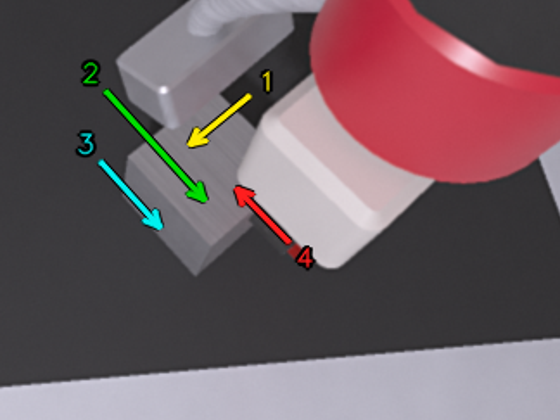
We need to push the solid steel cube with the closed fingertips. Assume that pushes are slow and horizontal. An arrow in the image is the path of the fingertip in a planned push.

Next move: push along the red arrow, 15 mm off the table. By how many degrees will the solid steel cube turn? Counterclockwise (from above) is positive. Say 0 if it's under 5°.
20
